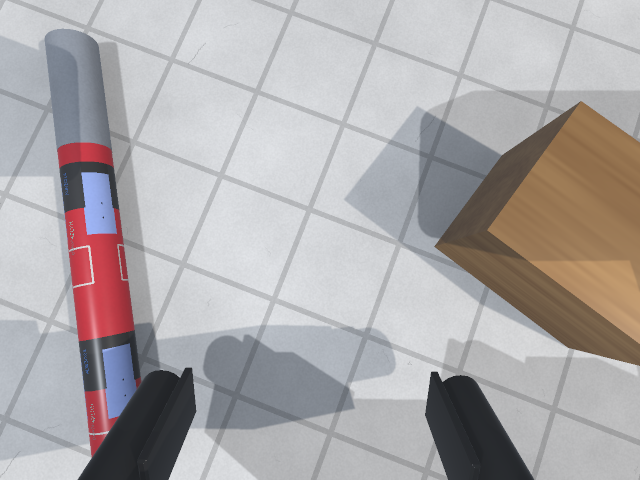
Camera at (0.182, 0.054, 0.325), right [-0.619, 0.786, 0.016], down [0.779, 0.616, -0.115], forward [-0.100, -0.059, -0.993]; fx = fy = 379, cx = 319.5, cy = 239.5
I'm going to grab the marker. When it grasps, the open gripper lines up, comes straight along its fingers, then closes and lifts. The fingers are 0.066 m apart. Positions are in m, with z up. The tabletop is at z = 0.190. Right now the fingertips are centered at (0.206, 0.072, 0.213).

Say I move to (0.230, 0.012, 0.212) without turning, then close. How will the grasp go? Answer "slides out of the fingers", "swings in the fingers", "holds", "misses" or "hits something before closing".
misses

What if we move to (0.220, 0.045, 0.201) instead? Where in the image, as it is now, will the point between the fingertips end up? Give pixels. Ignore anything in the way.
(216, 360)
